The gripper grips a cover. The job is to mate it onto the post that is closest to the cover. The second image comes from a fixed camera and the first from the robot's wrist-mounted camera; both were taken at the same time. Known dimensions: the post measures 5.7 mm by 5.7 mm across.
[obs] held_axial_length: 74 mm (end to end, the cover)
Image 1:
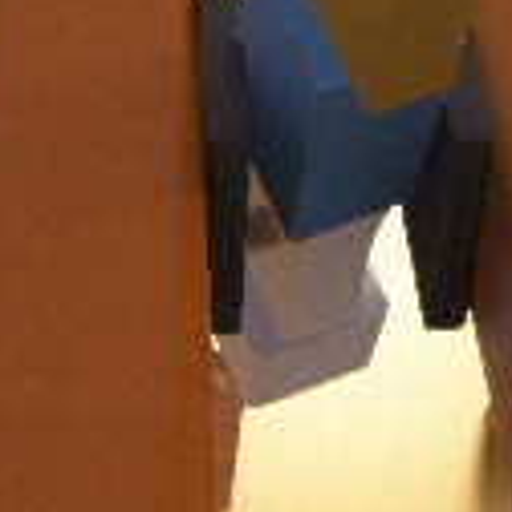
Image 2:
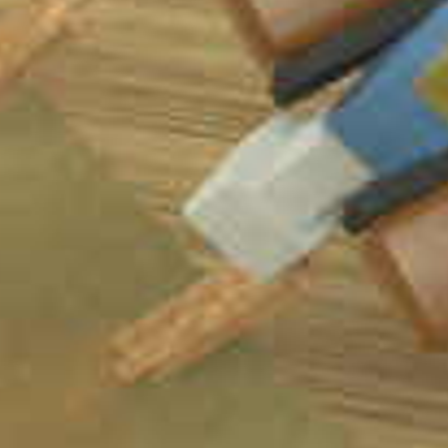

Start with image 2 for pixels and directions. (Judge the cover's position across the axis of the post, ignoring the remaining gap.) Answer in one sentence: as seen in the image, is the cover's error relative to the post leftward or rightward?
Its error is leftward.
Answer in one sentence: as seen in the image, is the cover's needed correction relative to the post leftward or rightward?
Its needed correction is rightward.
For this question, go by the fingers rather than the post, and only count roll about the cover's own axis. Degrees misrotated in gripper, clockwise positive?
-21°
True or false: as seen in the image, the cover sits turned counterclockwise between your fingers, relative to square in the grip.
True
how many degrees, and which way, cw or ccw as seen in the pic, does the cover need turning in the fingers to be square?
21° cw
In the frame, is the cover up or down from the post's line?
It's up from the line in the frame.
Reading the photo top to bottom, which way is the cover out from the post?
Toward the top
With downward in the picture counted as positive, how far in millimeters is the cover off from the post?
-3.8 mm
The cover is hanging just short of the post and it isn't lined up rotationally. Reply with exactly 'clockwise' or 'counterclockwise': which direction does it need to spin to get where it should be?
clockwise
